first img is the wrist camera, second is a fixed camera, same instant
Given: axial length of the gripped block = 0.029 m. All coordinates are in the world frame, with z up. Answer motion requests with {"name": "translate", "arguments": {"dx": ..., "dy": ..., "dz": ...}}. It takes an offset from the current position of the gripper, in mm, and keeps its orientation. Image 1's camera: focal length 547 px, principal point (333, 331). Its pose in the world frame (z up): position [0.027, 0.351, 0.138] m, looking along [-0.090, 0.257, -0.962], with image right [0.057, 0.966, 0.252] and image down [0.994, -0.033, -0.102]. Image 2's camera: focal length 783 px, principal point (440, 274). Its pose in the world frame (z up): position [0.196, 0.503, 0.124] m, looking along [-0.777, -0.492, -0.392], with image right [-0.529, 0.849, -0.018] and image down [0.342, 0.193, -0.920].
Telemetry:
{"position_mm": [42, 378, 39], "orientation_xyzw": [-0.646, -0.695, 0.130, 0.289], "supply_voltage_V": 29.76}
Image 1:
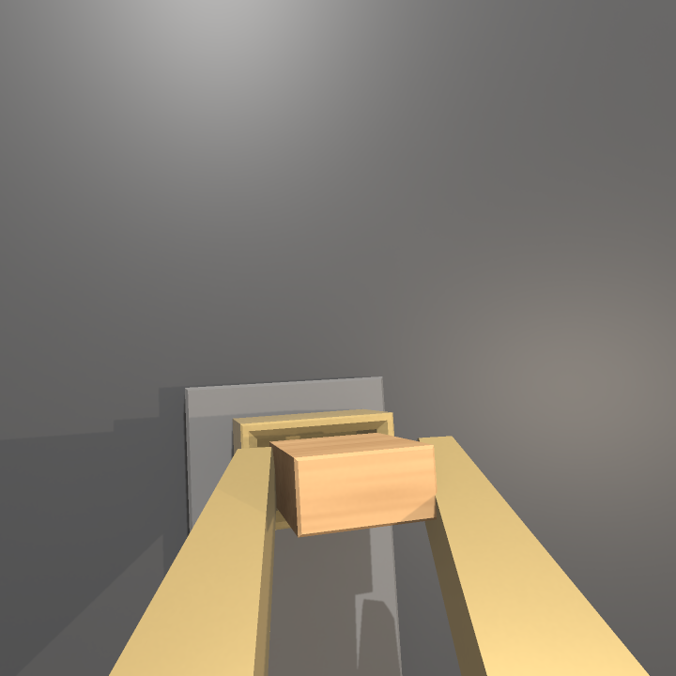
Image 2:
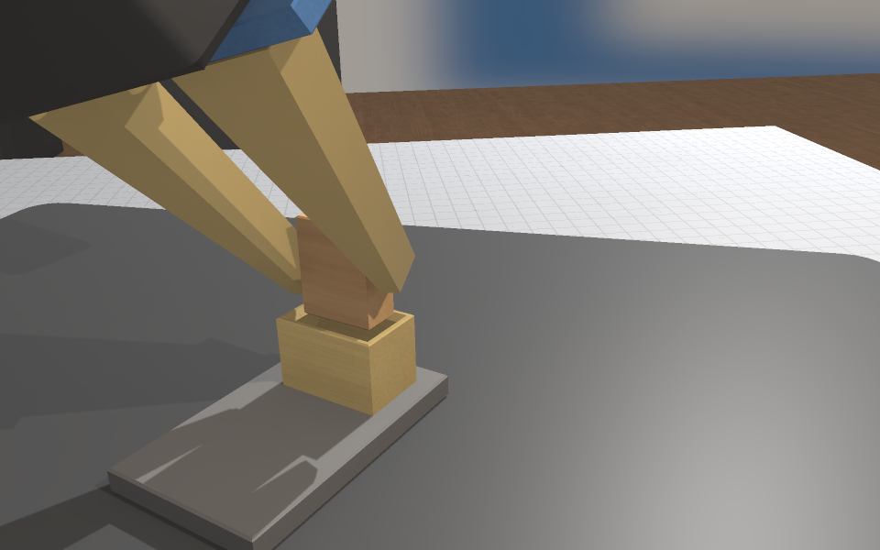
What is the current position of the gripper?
[42, 378, 39]

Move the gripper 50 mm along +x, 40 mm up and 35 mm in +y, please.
{"name": "translate", "arguments": {"dx": 50, "dy": 35, "dz": 40}}
